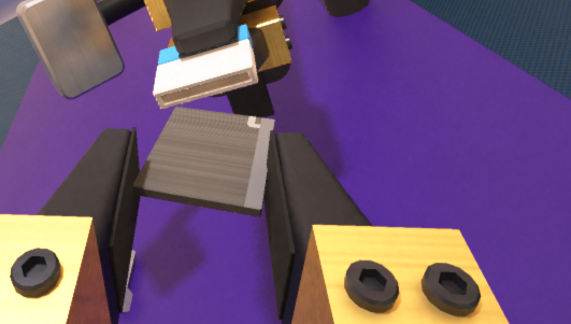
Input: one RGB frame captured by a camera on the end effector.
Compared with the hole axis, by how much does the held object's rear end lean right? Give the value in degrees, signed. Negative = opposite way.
-11
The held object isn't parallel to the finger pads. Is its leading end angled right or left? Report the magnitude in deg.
right, 11°
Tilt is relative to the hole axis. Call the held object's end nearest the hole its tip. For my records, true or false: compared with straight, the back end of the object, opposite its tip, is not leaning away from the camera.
True
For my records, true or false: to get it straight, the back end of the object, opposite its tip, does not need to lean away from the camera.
False
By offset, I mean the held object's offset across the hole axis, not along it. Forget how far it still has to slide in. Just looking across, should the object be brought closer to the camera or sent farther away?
farther away
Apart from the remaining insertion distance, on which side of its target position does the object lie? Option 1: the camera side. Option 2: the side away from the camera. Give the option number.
1
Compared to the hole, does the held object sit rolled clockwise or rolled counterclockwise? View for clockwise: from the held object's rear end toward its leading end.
clockwise
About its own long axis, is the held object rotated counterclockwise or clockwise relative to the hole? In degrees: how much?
clockwise, 20°
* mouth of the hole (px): (204, 88)
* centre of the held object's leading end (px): (223, 116)
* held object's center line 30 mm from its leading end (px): (196, 194)
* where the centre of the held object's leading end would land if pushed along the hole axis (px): (222, 83)
